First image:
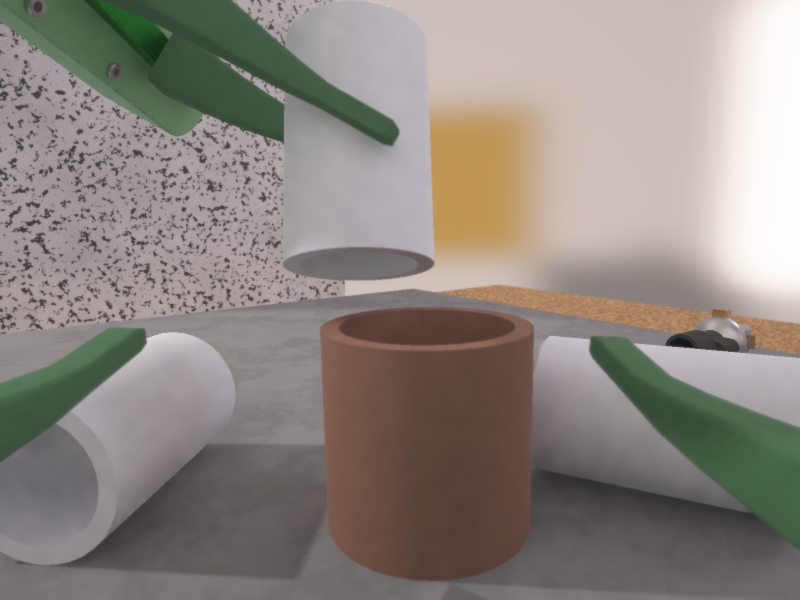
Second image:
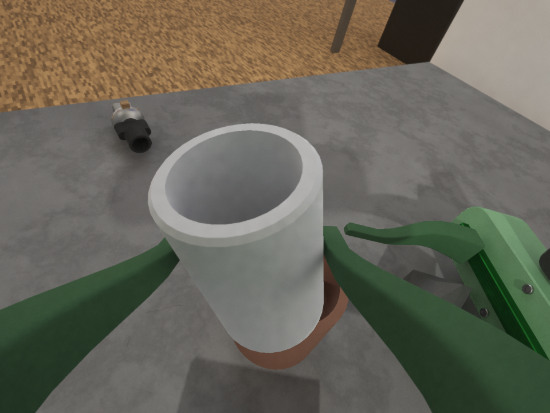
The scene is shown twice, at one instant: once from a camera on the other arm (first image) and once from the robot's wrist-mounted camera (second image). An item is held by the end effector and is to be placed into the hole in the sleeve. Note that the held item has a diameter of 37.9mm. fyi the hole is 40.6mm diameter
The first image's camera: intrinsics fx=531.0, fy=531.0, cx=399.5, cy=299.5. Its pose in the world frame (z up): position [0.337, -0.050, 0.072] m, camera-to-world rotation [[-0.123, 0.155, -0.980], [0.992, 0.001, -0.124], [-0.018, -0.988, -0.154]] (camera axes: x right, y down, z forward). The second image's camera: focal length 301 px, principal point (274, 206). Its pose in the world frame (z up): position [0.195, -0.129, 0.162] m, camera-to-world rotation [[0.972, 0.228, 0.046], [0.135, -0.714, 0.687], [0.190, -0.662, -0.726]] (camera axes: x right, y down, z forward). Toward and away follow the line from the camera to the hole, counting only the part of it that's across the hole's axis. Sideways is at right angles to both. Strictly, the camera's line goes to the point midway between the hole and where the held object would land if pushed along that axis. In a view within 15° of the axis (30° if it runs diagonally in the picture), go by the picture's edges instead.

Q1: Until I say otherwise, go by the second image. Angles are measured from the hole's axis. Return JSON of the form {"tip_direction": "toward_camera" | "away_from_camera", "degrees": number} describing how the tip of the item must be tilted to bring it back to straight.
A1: {"tip_direction": "toward_camera", "degrees": 7}
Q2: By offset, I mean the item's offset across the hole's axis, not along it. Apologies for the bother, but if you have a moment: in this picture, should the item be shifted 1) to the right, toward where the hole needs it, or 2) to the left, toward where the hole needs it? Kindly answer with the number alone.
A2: 1
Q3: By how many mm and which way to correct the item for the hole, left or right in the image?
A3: 6 mm right
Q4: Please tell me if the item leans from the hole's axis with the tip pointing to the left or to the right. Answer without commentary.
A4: Right
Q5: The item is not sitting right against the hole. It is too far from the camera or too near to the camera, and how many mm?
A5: Too near to the camera, by 20 mm.
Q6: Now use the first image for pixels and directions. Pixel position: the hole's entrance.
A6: (426, 324)
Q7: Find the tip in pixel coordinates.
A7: (359, 266)
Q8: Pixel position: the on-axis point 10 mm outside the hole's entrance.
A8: (425, 281)
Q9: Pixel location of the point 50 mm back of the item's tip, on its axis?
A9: (357, 83)
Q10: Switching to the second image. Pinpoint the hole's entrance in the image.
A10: (295, 278)
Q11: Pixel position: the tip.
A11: (270, 297)
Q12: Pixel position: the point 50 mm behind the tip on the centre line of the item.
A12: (243, 204)
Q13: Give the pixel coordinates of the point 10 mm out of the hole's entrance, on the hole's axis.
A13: (300, 266)
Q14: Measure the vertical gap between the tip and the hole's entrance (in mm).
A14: 13 mm
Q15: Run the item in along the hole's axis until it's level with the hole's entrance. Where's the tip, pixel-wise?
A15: (264, 311)
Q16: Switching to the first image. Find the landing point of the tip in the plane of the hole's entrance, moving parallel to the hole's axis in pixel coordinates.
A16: (360, 315)
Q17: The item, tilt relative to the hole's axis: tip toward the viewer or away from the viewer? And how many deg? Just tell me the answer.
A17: Toward, 18 degrees
